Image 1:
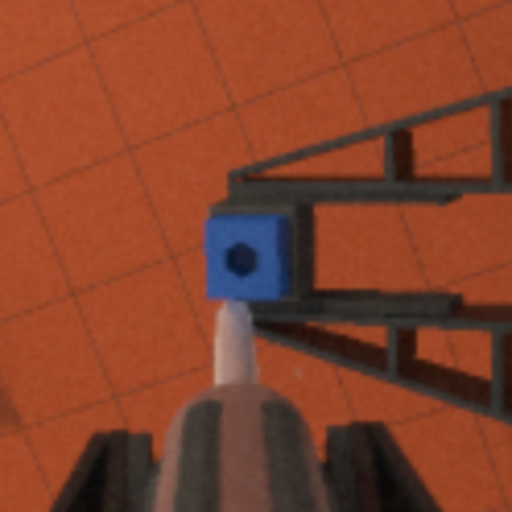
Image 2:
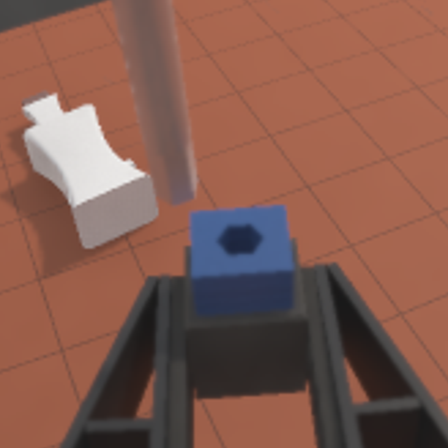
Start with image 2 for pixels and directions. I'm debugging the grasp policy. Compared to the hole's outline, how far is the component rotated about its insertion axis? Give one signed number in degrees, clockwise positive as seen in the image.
-20°

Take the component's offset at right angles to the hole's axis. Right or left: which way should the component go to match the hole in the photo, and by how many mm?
Right, 6.8 mm

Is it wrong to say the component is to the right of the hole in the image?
Yes

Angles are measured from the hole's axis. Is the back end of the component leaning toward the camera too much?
Yes

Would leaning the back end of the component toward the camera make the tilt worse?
Yes

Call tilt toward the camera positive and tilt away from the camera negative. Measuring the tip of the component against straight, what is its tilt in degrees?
-14°

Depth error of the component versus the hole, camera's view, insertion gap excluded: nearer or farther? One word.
nearer

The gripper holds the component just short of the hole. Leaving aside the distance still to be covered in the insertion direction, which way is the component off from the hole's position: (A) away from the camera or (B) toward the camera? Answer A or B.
B

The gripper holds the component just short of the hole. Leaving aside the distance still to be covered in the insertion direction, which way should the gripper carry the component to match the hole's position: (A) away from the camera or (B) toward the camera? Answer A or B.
A
